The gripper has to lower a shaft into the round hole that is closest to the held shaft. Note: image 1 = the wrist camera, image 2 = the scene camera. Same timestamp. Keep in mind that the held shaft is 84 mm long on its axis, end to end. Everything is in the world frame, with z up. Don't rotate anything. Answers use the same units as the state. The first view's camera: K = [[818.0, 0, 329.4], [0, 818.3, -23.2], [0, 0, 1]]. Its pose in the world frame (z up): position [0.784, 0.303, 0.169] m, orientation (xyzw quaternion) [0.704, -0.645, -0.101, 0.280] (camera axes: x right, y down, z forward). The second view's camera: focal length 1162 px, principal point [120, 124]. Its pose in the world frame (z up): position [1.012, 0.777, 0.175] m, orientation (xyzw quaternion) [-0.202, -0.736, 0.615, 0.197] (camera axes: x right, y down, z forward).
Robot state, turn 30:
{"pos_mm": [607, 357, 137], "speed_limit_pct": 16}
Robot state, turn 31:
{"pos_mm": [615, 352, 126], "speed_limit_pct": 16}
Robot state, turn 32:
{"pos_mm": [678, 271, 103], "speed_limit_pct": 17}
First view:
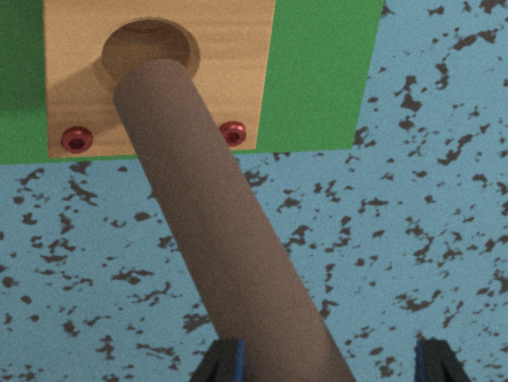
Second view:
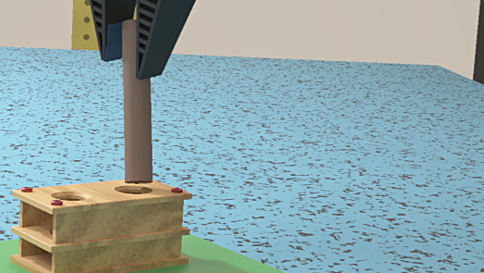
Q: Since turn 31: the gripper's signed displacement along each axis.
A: [63, -81, -23]

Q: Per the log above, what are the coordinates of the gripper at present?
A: [678, 271, 103]

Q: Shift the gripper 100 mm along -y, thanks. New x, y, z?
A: [678, 171, 103]
